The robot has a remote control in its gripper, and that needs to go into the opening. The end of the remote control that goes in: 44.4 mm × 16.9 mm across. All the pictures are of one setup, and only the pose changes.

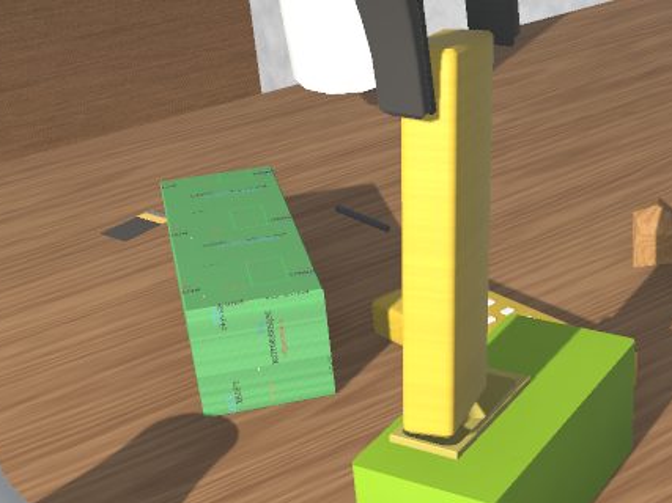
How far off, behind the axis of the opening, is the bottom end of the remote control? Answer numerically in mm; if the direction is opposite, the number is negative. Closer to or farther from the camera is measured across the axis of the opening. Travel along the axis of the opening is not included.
-8
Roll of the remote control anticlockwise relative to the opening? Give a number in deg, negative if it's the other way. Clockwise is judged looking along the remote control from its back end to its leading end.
14
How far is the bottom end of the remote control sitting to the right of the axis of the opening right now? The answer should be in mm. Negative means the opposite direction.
-5

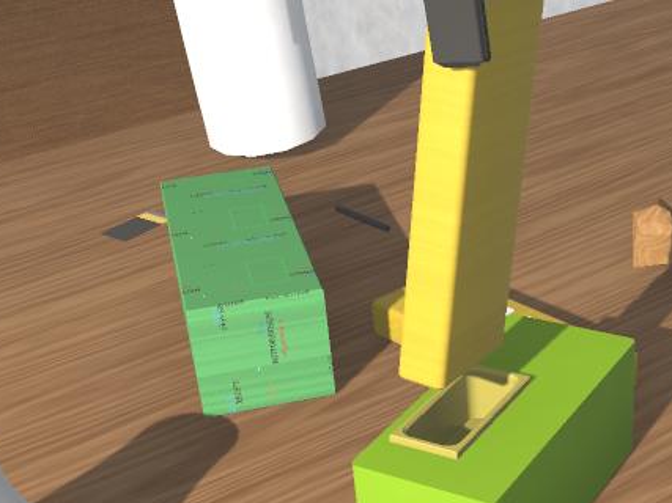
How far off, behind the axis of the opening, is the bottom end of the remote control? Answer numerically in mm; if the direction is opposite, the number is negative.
3
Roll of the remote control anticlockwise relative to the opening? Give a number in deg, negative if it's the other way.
0
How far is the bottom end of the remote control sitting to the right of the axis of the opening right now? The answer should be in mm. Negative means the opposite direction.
-3

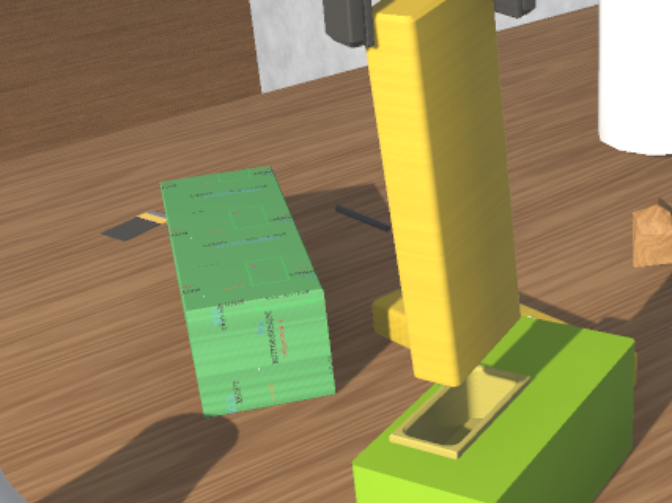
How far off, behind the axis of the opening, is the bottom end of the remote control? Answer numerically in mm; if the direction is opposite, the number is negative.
-2
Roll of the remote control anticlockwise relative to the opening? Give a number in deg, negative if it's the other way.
-1
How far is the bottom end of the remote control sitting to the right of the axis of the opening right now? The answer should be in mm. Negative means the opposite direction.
3

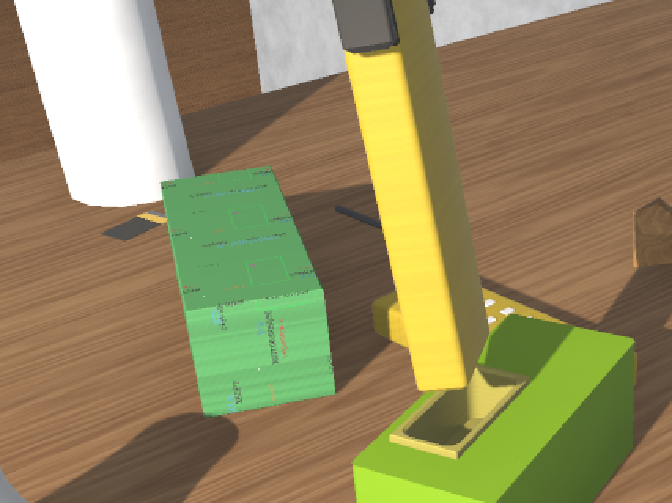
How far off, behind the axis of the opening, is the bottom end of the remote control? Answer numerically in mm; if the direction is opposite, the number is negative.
0
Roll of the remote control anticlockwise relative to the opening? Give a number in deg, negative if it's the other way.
19
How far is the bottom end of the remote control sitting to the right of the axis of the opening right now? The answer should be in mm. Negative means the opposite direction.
-1

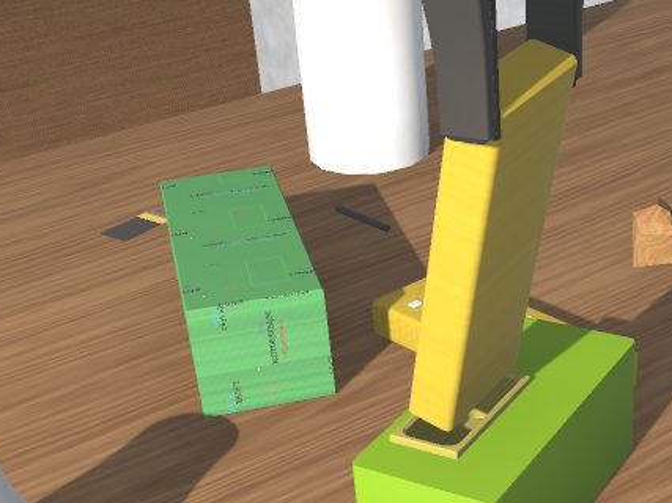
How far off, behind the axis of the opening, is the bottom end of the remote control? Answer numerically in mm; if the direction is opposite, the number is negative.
4
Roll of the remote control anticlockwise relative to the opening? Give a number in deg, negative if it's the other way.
-3
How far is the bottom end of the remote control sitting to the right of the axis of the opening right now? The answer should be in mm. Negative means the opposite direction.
1

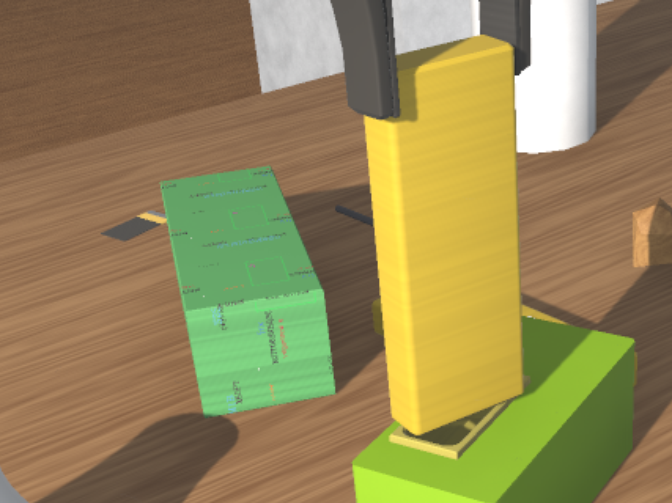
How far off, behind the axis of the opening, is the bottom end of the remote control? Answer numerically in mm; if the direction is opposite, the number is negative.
-2
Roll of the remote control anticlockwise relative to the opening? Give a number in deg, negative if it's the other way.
-27
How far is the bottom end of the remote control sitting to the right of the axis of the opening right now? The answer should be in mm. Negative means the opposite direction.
-1

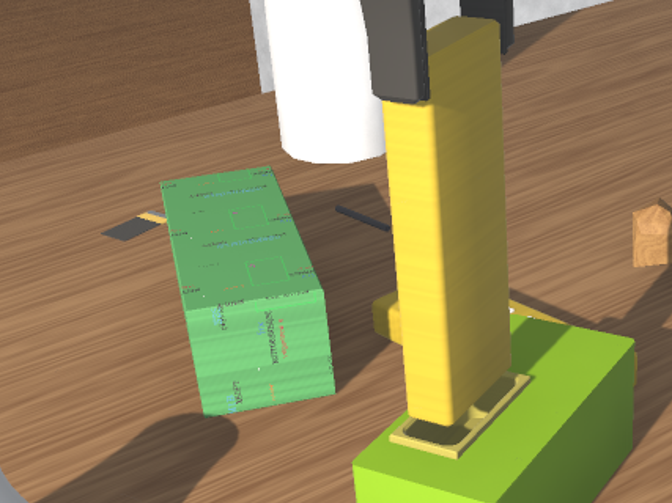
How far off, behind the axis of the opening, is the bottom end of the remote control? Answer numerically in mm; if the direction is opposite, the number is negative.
0
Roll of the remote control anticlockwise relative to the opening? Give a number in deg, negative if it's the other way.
0
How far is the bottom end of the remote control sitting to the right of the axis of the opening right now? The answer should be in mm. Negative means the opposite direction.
0

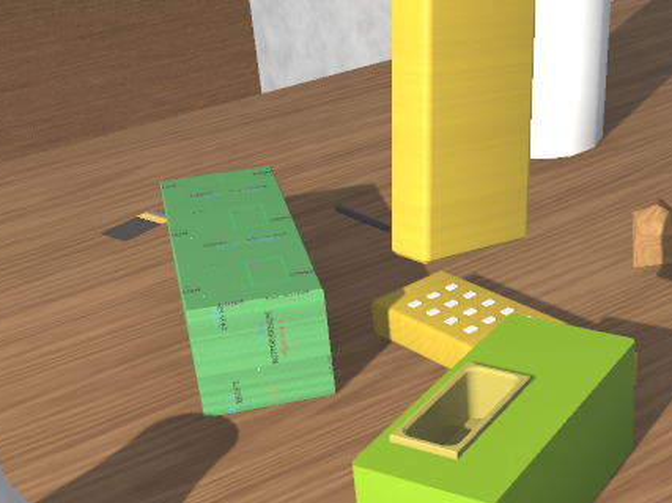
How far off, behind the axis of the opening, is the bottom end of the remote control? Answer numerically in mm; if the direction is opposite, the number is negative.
-2
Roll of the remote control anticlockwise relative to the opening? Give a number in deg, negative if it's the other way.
-18
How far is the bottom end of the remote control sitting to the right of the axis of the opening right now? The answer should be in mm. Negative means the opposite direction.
3
